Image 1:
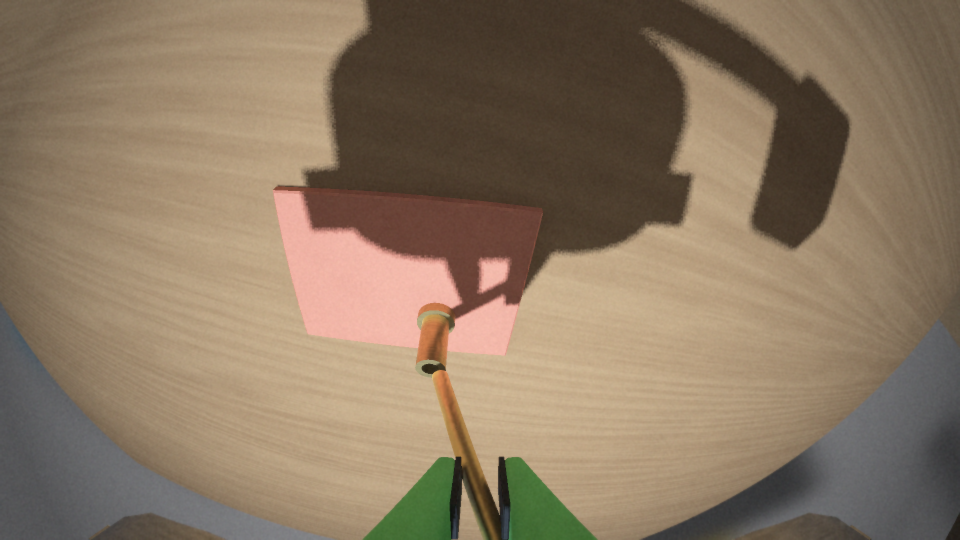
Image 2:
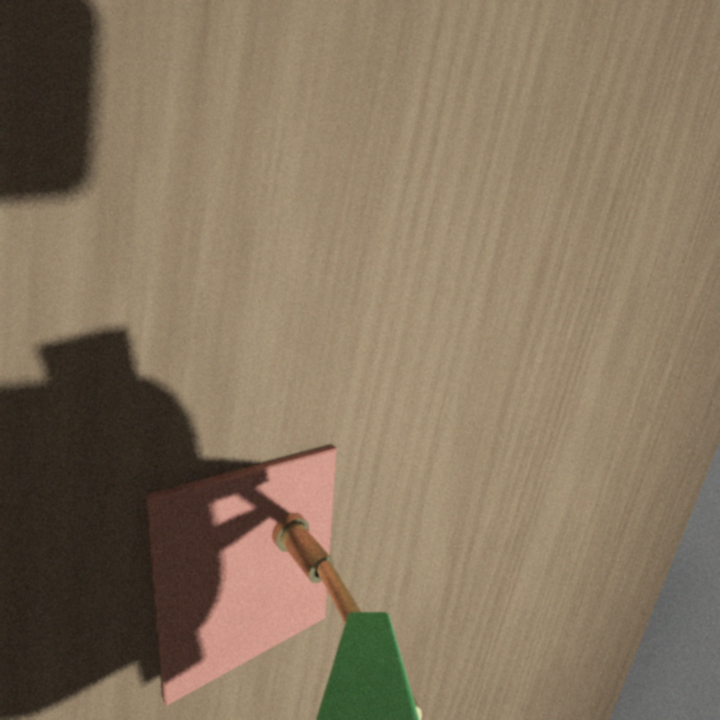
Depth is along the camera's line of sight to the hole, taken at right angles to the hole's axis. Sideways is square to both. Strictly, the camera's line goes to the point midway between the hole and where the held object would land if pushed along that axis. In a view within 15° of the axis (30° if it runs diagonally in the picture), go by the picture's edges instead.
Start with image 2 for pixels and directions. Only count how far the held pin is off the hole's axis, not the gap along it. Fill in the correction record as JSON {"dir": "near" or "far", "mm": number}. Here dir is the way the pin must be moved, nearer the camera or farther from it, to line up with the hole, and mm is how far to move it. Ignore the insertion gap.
{"dir": "far", "mm": 3.2}
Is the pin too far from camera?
No
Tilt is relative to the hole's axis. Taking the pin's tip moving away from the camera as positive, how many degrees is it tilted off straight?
21°
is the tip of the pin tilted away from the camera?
yes
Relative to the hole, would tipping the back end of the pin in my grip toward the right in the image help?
Yes
